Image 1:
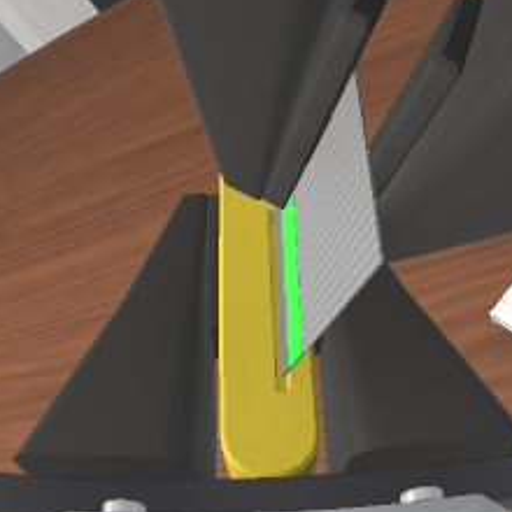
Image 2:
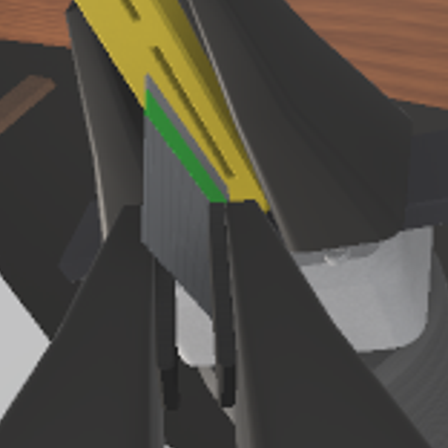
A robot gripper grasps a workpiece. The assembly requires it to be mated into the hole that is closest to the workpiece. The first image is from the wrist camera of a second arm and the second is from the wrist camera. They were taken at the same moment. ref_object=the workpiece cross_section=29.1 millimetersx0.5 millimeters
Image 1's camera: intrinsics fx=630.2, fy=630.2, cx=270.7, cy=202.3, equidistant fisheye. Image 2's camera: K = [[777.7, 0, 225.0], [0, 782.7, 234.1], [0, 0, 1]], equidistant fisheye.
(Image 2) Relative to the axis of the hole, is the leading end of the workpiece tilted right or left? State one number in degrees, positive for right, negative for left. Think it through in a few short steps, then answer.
Leading end at [189, 135]
30 mm back along its center line: [195, 279]
If it were straight, that would be at [141, 275]
The difference has a component of 51.9 px right
At about 7.1 px/mm, that's 51.9 / 7.1 = 7.3 mm
Its back end leans asin(7.3 / 30) = 14° that way, so its leading end points left
Answer: -14

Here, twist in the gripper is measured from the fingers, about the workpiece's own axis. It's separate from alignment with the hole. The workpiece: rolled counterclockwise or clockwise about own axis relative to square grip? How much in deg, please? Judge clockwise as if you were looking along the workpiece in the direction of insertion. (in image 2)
counterclockwise, 26 degrees

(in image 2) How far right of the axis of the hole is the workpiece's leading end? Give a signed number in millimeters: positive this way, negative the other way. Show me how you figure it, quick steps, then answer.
Leading end at [189, 135], hole at [195, 116]
Gap along the axis ≈ 4.9 mm
Pushed straight in, it lands at [196, 116]
Its miss has a component of 0.9 px right
Scale that way ≈ 5.85 px/mm
Offset = 0.9 / 5.85 = 0.2 mm
Answer: +0.2

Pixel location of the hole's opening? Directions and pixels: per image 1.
[277, 292]

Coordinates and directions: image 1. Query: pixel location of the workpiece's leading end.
[278, 274]

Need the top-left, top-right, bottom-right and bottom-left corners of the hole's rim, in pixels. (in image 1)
[268, 209], [277, 209], [287, 389], [278, 389]

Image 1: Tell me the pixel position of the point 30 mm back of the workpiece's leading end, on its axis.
[349, 145]

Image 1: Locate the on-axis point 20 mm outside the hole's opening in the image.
[277, 207]

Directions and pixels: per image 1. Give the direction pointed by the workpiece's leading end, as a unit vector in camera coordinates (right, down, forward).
[-0.22, 0.52, 0.83]

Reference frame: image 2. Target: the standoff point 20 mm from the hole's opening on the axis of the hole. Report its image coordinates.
[166, 200]

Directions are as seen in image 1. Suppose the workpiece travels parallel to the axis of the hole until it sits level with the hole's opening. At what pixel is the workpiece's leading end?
[279, 292]

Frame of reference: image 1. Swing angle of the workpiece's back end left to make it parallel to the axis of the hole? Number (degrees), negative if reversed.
+13

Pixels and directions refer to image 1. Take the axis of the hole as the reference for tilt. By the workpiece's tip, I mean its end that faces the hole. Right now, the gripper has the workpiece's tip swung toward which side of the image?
Left
